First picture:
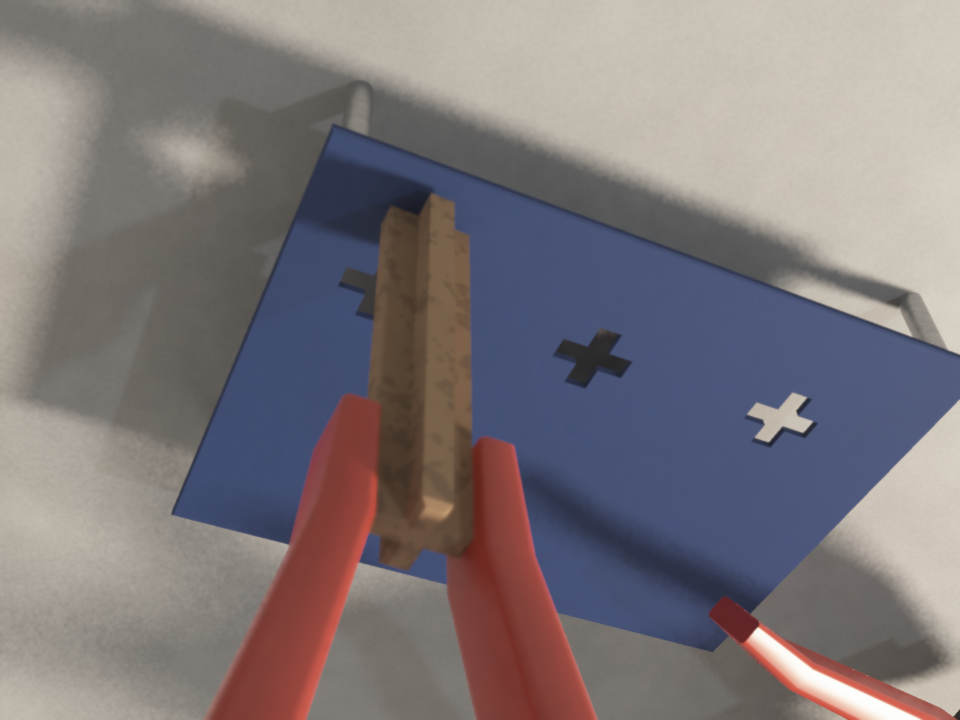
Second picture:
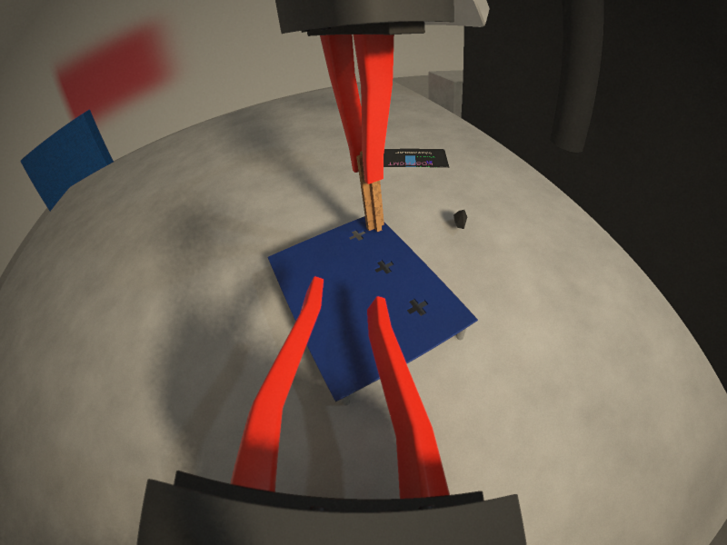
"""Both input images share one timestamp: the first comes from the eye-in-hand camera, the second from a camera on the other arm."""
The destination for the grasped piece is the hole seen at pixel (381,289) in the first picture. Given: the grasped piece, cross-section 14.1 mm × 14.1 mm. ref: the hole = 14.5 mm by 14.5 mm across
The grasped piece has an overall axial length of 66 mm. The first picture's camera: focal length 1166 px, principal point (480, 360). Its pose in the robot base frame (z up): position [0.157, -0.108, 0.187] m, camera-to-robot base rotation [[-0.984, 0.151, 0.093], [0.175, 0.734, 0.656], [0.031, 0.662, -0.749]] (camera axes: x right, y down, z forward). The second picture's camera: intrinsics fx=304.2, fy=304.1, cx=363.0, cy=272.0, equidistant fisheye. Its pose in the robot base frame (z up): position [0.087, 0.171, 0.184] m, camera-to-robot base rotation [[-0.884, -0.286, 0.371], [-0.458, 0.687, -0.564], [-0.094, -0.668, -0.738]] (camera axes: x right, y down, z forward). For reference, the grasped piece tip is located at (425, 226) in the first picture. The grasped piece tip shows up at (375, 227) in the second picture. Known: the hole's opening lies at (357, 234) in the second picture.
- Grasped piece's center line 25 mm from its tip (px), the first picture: (422, 323)
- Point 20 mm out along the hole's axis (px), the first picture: (377, 365)
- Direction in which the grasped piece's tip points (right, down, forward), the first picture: [-0.01, -0.67, 0.74]
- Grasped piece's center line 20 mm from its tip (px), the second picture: (373, 207)
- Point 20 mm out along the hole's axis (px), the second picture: (354, 215)
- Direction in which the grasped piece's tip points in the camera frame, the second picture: [0.11, 0.67, 0.74]
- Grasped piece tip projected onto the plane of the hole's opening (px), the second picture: (375, 228)
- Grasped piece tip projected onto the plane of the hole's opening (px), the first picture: (425, 222)
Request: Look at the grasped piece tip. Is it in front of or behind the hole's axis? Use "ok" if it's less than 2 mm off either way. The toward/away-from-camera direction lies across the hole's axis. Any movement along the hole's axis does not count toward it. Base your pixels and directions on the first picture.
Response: In front
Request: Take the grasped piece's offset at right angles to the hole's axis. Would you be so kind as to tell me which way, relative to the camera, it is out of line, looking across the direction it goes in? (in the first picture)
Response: Toward the camera
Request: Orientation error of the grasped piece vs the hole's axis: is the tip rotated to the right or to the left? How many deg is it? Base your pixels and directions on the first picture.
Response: 0.9 degrees right
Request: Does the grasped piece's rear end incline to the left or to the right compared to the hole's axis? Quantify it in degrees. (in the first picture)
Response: 0.9 degrees left
